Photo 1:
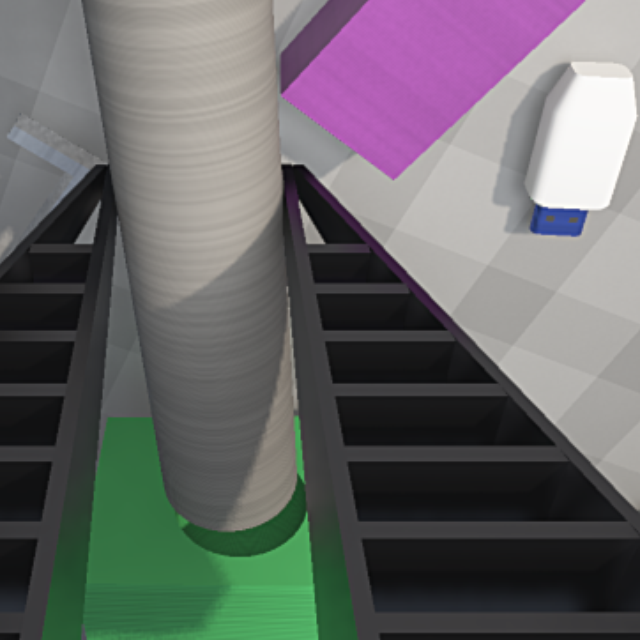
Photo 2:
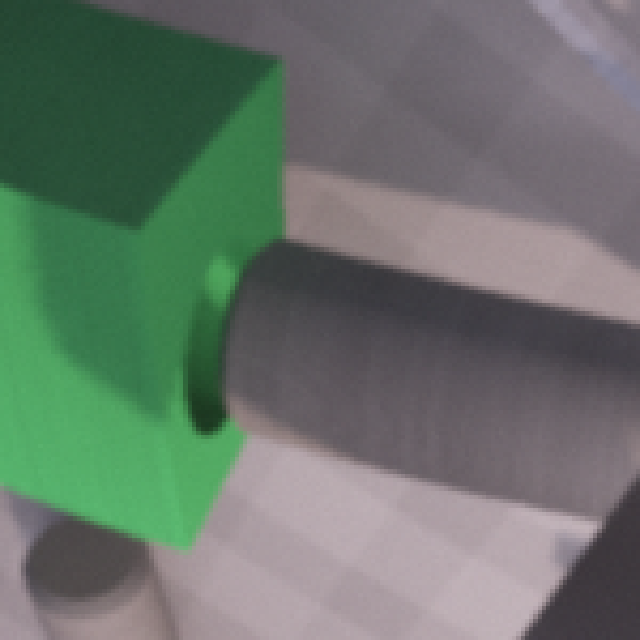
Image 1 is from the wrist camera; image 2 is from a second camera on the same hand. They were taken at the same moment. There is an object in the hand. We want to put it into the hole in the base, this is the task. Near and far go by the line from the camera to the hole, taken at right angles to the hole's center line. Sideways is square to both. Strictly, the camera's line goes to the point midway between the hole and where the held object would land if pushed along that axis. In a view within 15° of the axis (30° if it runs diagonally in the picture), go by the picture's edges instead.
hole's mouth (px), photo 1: (240, 499)
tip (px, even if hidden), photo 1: (230, 483)
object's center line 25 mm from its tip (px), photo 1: (219, 375)
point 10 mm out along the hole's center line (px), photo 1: (237, 459)
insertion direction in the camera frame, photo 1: [0.07, 0.84, 0.55]
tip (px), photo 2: (250, 331)
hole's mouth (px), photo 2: (224, 339)
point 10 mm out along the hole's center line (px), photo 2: (302, 362)
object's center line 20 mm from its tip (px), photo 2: (411, 374)
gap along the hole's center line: 3.2 mm
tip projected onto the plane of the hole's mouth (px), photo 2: (226, 323)
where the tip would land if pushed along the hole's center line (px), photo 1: (231, 495)

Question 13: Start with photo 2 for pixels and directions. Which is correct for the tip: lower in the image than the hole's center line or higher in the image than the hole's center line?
higher

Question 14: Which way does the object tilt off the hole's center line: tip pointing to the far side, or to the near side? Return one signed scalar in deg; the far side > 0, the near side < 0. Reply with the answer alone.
1

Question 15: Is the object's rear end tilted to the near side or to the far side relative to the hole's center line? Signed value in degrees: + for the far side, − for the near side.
-1

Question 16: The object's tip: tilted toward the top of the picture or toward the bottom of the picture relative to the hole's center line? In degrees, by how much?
0°

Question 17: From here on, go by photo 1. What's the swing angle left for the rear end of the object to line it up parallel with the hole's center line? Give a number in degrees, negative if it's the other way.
-1
